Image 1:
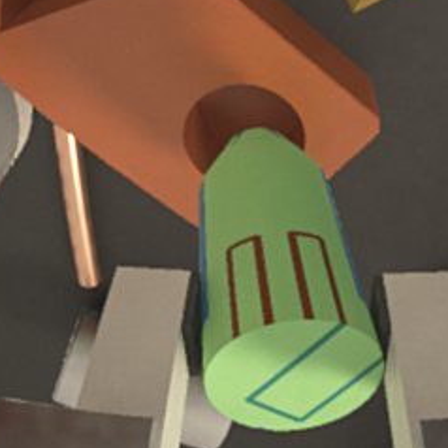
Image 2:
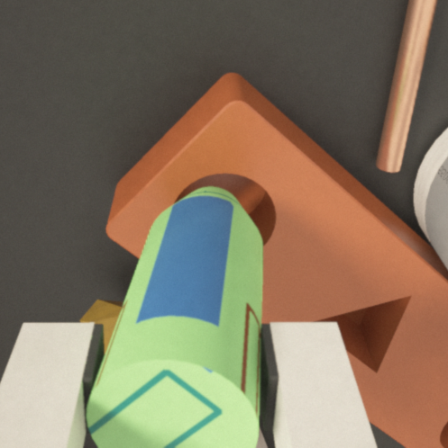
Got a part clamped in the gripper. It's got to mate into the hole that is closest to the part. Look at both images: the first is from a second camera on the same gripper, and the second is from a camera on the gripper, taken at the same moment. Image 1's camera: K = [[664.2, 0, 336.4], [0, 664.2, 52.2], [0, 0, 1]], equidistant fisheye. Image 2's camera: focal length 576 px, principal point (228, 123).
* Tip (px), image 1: (257, 157)
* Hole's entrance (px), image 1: (243, 139)
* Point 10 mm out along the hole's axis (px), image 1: (241, 160)
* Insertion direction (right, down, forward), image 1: [-0.06, -0.39, 0.92]
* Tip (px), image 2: (212, 212)
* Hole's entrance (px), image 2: (223, 220)
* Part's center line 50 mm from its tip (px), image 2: (188, 337)
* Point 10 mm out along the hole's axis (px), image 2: (225, 239)
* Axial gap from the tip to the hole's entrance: 2 mm
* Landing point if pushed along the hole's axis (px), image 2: (211, 208)
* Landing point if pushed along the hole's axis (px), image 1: (258, 152)

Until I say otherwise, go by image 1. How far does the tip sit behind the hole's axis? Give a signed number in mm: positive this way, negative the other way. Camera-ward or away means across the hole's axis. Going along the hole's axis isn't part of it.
3

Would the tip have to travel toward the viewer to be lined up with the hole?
Yes

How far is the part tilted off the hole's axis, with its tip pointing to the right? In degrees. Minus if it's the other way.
-7.4

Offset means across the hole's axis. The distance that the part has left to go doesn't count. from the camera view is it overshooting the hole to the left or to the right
to the right

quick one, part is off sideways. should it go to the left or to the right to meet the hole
to the left

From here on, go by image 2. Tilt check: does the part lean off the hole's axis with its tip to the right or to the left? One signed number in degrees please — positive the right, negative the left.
7.3

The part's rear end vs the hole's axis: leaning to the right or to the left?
Left
